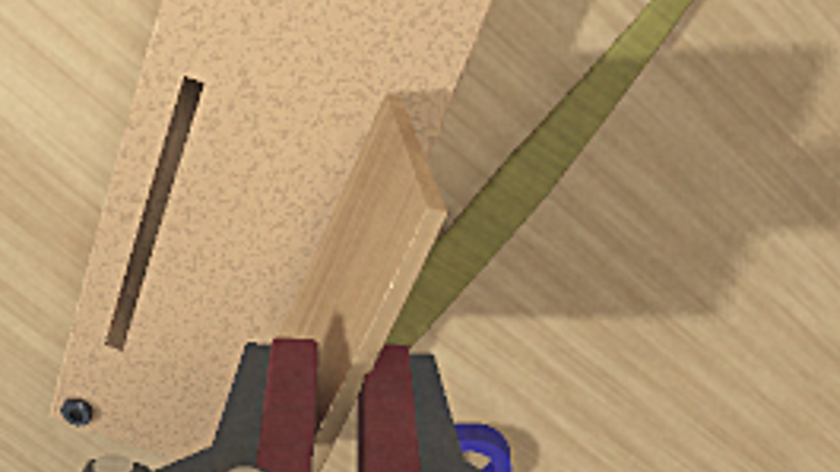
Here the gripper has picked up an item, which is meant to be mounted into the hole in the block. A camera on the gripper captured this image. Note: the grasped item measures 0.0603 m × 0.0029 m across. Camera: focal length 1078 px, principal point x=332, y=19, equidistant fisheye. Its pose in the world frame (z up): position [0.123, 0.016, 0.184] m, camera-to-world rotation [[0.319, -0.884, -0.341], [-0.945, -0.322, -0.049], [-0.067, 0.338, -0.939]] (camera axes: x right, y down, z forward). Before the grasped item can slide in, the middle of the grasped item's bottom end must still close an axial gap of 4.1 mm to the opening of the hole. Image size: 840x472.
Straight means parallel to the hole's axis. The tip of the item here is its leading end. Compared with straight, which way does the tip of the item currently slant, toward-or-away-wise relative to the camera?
Away from the camera
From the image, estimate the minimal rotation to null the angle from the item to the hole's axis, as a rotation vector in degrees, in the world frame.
[-6, -7, 0]
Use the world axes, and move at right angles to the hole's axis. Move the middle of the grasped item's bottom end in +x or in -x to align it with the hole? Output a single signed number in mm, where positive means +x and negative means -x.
-10
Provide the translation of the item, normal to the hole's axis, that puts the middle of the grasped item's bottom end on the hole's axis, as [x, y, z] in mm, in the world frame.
[-9.7, 30.6, 0.0]
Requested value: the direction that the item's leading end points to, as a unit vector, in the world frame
[-0.12, 0.10, -0.99]
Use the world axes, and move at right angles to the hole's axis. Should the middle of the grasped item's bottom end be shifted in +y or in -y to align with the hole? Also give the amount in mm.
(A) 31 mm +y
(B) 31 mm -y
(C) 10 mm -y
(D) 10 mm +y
A
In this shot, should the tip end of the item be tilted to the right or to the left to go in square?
It should be tilted to the right.
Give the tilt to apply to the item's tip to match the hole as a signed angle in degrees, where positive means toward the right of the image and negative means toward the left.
+6°
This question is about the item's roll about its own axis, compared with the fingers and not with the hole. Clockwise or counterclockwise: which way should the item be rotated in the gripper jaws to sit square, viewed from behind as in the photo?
Counterclockwise
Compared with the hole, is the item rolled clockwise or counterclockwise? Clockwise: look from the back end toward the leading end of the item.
clockwise
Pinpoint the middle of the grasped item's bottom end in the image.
x=325, y=248
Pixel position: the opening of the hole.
x=149, y=224
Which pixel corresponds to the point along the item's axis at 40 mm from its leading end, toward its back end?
x=344, y=375
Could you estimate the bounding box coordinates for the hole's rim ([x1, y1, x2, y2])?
[104, 75, 204, 351]
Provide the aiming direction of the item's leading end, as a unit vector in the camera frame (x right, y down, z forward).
[-0.07, -0.26, 0.96]
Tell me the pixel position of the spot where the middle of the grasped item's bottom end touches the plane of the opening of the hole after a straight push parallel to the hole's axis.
x=327, y=236
